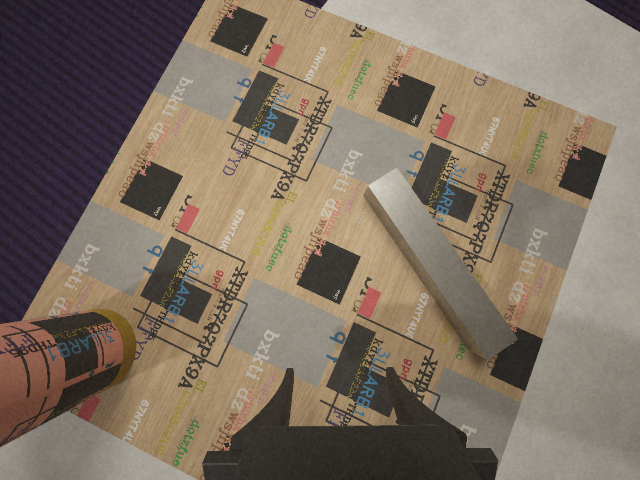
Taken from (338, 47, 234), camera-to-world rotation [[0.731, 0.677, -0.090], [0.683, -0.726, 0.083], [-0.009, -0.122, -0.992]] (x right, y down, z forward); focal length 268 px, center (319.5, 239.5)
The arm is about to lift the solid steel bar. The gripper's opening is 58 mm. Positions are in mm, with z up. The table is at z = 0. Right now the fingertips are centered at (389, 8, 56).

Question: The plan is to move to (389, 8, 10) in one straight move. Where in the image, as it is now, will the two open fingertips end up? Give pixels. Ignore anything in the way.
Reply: (299, 352) and (372, 351)

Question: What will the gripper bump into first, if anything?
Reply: Nothing

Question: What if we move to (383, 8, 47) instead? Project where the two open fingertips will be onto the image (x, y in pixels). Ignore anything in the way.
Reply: (289, 363) and (376, 362)

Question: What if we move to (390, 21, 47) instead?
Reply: (309, 356) and (396, 355)

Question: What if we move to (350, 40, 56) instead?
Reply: (284, 294) and (373, 292)

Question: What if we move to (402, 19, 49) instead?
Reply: (320, 372) and (409, 371)
